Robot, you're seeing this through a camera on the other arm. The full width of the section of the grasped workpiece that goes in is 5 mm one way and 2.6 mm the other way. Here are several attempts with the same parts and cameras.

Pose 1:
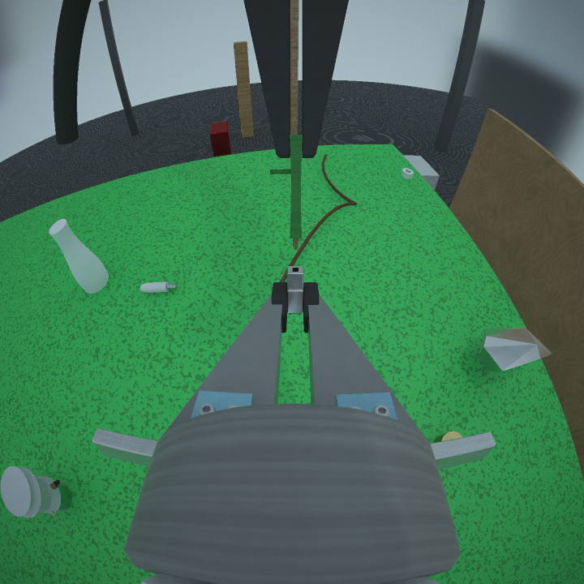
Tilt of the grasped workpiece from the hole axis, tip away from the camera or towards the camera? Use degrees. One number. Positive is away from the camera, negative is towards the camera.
0
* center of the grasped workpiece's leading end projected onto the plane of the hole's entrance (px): (295, 269)
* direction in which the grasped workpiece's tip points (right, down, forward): [0.00, 0.90, 0.44]

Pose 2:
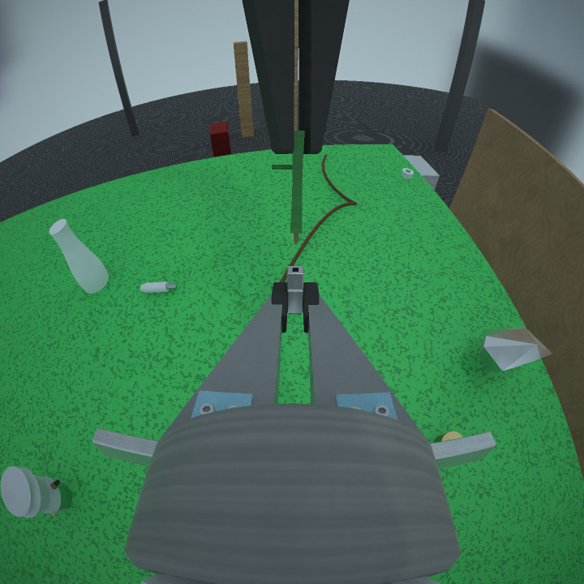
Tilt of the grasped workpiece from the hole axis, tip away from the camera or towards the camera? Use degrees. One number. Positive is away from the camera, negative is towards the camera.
0
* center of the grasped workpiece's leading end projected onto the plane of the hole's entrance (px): (295, 267)
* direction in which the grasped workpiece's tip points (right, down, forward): [-0.02, 0.90, 0.44]

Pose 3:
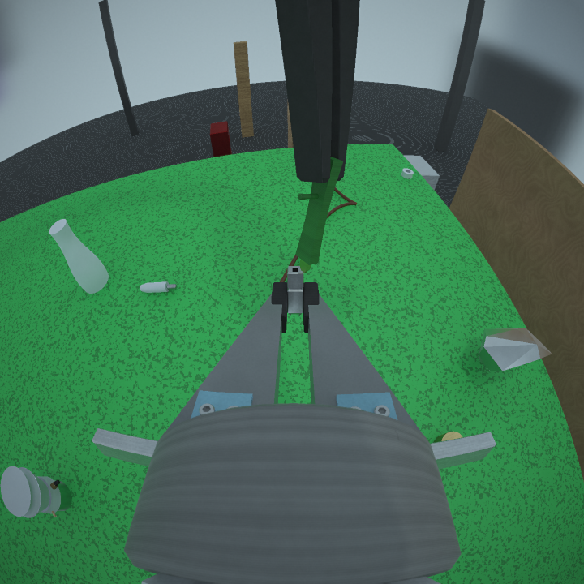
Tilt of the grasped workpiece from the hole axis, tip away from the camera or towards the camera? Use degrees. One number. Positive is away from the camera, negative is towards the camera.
8
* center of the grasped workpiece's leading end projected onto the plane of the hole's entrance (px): (303, 275)
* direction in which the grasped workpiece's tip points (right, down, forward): [-0.17, 0.81, 0.56]

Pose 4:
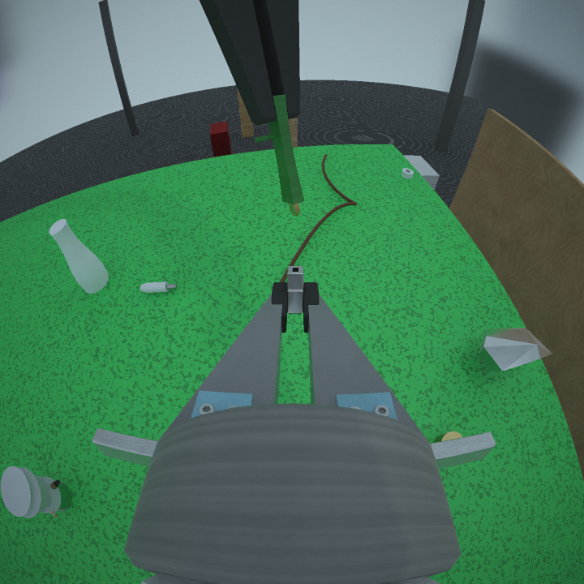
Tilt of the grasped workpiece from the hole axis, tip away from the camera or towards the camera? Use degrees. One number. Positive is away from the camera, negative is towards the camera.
6
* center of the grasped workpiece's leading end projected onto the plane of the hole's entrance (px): (295, 272)
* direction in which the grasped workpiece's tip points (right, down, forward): [0.17, 0.83, 0.53]

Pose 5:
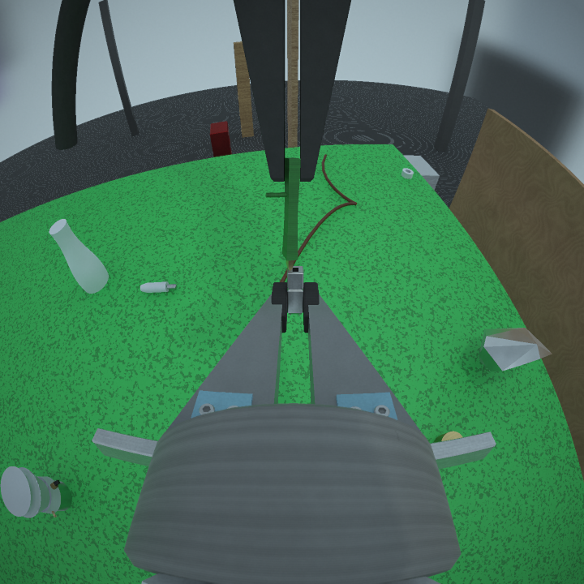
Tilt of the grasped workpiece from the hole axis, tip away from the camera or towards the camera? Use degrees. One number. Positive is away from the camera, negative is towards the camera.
2
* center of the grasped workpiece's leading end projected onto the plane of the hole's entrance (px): (289, 269)
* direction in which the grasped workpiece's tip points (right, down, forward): [-0.03, 0.88, 0.47]
